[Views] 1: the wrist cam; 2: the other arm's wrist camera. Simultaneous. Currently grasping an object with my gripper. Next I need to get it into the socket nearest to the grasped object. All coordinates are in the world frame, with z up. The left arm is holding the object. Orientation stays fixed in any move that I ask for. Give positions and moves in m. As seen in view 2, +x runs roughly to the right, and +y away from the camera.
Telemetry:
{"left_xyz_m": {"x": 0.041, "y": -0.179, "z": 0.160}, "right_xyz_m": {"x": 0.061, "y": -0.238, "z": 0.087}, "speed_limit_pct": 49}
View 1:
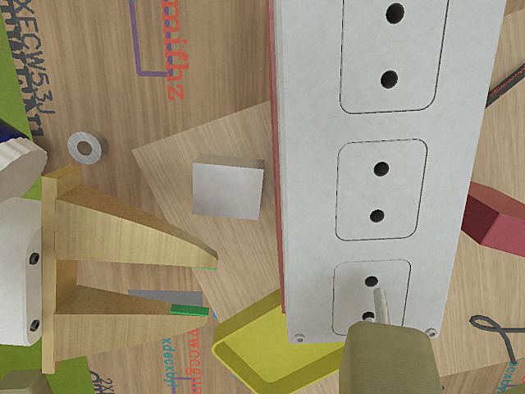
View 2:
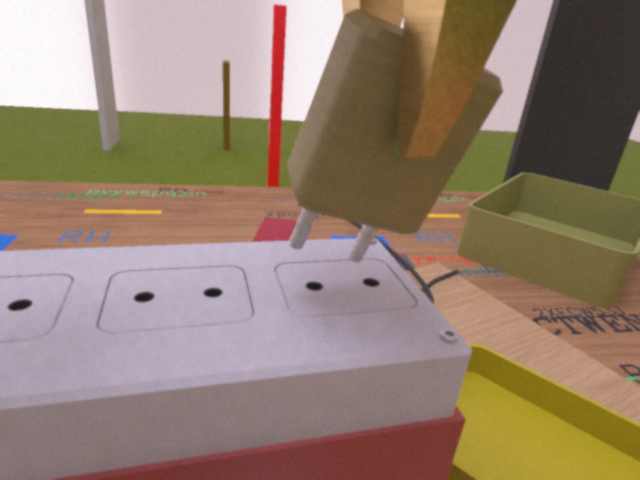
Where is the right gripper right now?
{"x": 0.061, "y": -0.238, "z": 0.087}
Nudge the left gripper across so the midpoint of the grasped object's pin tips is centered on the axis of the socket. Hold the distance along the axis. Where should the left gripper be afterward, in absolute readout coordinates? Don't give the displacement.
{"x": 0.048, "y": -0.175, "z": 0.160}
